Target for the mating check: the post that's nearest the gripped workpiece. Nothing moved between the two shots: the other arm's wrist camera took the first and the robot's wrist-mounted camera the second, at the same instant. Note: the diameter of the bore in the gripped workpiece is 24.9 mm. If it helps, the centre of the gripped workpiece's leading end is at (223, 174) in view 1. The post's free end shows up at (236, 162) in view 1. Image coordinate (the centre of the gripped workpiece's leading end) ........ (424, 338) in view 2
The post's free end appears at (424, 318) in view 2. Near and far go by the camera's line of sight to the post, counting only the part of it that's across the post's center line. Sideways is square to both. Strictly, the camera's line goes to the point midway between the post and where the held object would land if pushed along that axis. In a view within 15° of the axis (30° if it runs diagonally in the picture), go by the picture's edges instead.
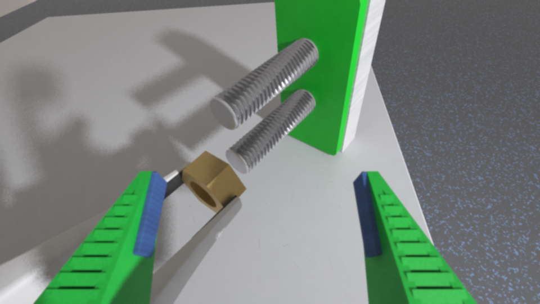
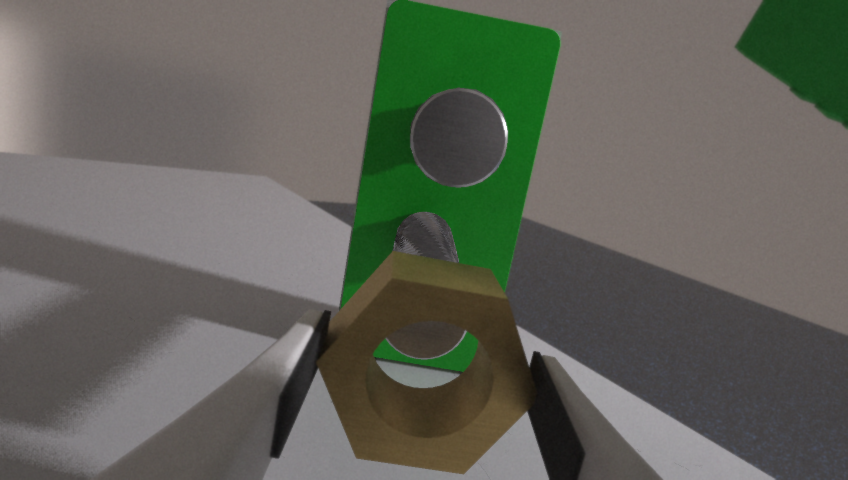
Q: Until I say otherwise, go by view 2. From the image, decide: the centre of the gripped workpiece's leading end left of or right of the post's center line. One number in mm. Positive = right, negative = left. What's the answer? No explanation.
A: 0.1

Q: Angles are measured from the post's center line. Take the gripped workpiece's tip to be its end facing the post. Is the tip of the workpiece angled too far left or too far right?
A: Too far left

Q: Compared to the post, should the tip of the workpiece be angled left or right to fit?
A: Right.

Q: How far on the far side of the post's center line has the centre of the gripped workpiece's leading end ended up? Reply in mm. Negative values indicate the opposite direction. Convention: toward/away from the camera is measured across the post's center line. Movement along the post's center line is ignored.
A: -0.1

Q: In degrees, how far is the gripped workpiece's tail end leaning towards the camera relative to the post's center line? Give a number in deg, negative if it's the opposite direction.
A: -0.7

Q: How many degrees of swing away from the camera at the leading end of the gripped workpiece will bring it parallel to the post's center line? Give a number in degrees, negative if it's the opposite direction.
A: 0.7
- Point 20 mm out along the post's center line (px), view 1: (216, 180)
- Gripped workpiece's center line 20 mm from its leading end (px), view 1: (203, 194)
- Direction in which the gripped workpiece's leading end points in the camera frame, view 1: [0.59, -0.63, 0.51]
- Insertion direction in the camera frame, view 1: [0.63, -0.61, 0.48]
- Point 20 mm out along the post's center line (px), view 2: (424, 351)
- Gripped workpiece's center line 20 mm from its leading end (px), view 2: (429, 380)
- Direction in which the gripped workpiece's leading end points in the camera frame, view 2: [-0.05, -0.24, 0.97]
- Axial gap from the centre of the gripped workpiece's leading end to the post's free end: 13.4 mm
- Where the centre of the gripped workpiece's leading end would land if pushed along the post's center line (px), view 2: (424, 318)
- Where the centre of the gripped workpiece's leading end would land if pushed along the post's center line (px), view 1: (236, 162)
